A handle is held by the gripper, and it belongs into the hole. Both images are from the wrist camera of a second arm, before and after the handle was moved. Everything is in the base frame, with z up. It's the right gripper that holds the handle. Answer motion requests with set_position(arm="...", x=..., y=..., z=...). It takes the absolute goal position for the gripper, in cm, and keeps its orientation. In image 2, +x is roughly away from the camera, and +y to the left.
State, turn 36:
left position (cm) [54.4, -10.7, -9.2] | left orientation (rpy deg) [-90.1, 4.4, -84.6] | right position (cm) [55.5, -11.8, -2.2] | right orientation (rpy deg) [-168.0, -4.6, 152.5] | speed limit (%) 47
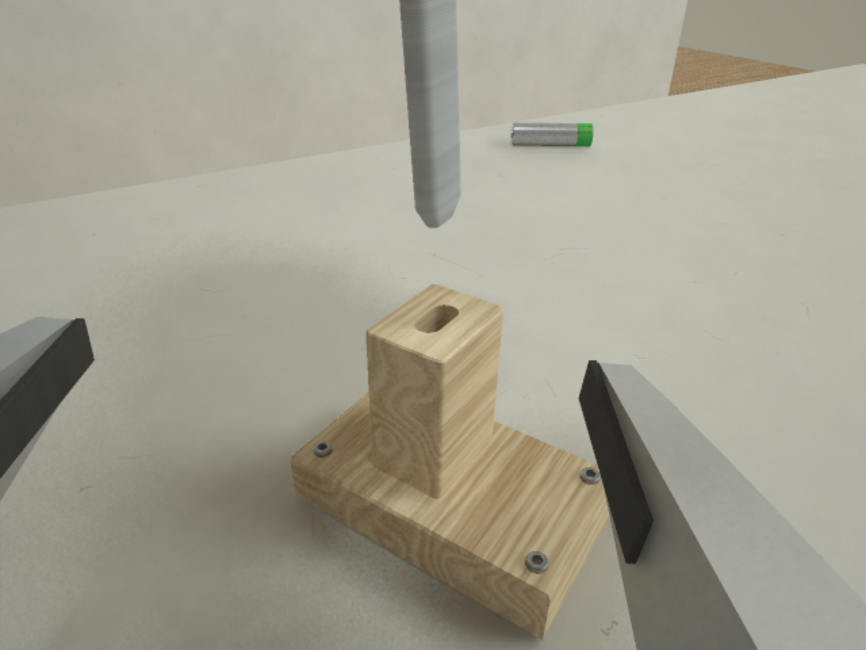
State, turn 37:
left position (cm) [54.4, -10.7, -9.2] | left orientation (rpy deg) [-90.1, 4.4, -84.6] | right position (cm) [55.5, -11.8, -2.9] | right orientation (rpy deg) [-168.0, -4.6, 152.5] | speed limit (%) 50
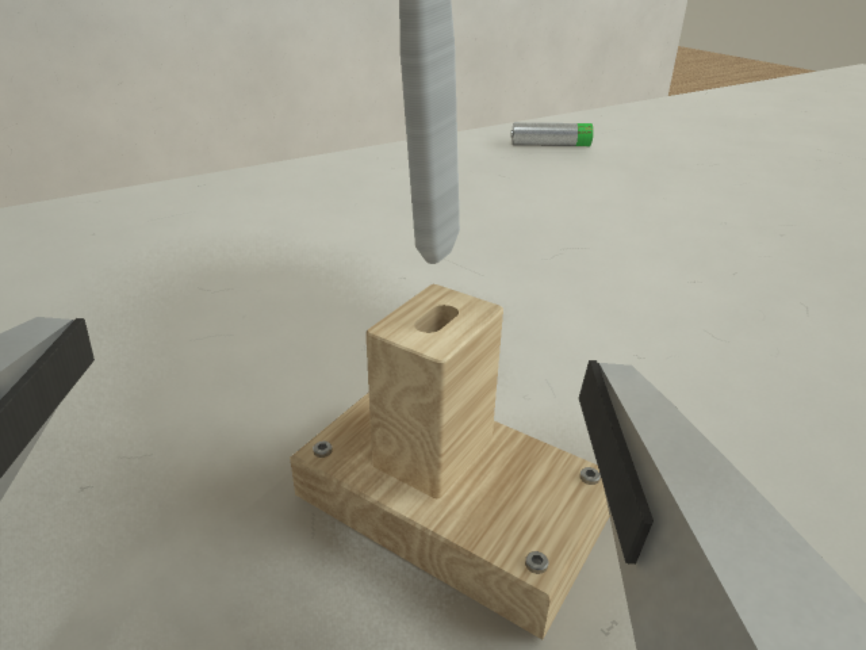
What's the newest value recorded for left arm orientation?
[-90.1, 4.4, -84.6]
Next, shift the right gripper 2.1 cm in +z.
set_position(arm="right", x=55.5, y=-11.8, z=-0.8)
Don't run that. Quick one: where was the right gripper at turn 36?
[55.5, -11.8, -2.2]
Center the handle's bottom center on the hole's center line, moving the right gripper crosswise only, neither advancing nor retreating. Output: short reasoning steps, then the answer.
Now at [55.5, -11.8, -2.9]
Move by [0.2, 0.0, 0.0]
x: 55.5 + 0.2 = 55.7
y: -11.8 + 0.0 = -11.8
z: -2.9 + 0.0 = -2.9
Final answer: set_position(arm="right", x=55.7, y=-11.8, z=-2.9)
